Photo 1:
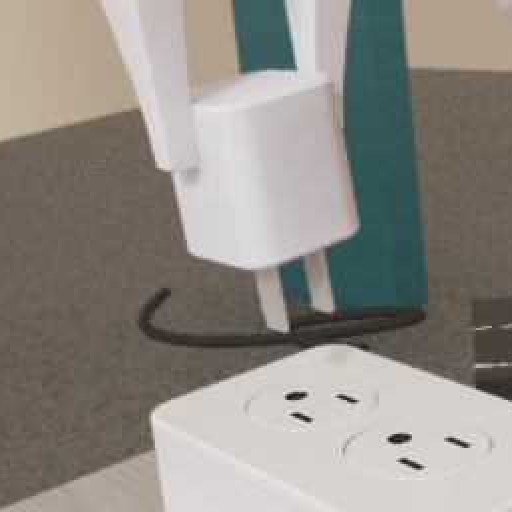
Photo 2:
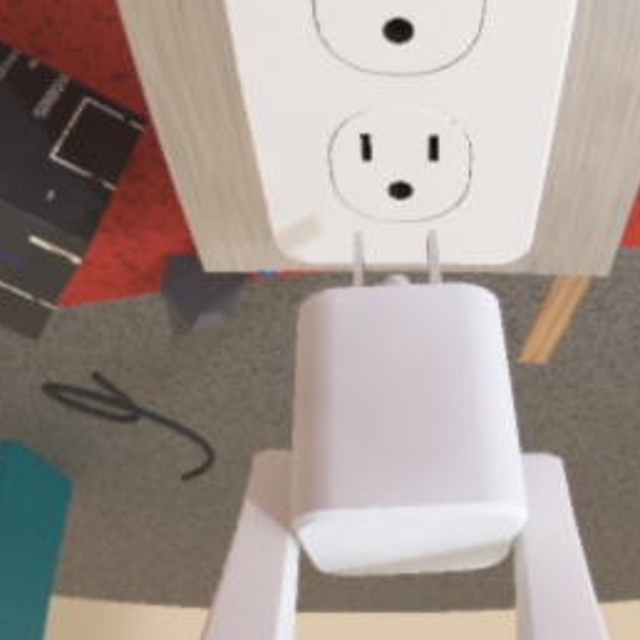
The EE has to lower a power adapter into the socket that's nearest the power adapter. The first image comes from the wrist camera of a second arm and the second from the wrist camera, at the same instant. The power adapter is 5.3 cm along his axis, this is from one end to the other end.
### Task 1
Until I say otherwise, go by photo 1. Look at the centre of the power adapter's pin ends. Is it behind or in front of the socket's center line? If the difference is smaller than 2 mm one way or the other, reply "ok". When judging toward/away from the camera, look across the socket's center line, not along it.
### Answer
behind

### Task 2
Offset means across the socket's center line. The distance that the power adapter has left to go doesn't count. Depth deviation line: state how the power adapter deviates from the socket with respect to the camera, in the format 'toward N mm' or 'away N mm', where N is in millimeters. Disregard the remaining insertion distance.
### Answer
away 5 mm

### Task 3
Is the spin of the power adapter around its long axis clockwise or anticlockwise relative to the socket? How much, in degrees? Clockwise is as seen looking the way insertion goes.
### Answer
clockwise, 0.1°

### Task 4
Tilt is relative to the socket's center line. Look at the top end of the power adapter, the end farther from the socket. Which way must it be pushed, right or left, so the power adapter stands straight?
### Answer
Right
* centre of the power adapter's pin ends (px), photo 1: x=288, y=316
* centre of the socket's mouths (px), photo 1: x=311, y=402
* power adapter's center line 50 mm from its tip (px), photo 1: x=246, y=100
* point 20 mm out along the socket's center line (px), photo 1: x=301, y=318
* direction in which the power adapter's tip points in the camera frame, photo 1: [0.16, 0.95, 0.27]
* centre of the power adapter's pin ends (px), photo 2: x=395, y=260
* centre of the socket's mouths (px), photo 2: x=400, y=168
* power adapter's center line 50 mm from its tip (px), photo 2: x=409, y=529
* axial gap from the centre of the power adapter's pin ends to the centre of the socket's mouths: 19 mm
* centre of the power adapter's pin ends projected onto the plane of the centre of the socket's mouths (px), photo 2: x=398, y=190
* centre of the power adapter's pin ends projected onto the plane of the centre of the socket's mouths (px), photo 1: x=297, y=395

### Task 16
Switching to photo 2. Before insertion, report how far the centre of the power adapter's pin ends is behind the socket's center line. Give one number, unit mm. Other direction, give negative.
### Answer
6

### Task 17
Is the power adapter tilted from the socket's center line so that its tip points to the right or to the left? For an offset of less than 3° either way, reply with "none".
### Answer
left

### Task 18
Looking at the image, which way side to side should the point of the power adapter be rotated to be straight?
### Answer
Right
